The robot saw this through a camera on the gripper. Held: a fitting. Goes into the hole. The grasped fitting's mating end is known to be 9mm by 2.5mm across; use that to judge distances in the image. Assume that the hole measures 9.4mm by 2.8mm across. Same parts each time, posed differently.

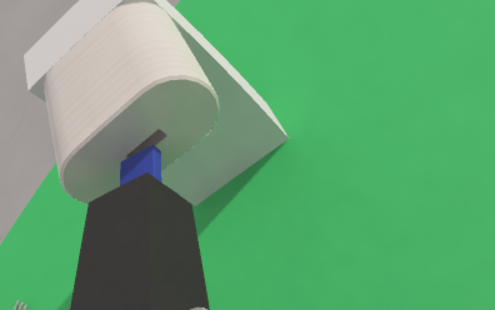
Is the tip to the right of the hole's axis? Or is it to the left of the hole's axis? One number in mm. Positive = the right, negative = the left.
-2
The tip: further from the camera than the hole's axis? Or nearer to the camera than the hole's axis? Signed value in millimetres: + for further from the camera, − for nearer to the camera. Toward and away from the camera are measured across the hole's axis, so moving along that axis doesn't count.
+1
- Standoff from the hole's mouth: 1 mm

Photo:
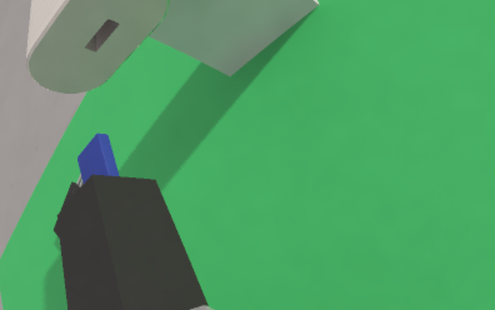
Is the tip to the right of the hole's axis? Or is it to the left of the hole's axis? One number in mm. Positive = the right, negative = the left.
-3
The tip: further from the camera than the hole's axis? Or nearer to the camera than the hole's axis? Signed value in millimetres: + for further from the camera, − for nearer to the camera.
+10
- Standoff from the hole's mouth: 22 mm

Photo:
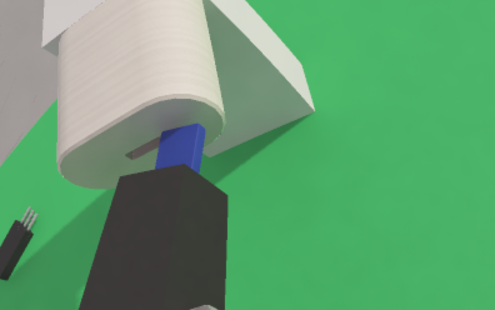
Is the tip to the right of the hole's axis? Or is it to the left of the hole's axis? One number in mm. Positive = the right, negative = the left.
+8
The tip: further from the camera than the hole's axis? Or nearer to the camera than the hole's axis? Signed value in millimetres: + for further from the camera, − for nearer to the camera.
-7
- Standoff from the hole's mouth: 1 mm

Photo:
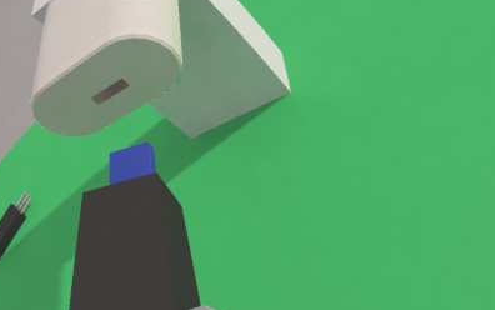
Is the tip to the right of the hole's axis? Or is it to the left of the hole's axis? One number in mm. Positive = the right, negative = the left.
+5
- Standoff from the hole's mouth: 17 mm

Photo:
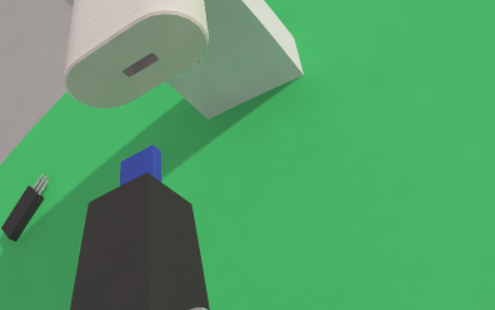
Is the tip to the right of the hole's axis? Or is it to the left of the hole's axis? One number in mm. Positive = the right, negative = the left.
0
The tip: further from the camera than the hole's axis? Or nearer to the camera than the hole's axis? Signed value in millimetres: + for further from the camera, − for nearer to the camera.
0
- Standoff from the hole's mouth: 28 mm

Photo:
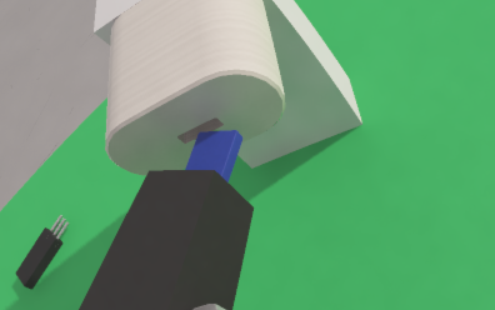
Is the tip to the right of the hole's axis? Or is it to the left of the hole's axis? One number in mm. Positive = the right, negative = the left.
+4
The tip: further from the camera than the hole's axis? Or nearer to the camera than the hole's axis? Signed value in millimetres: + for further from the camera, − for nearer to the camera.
-2
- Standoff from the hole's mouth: 3 mm
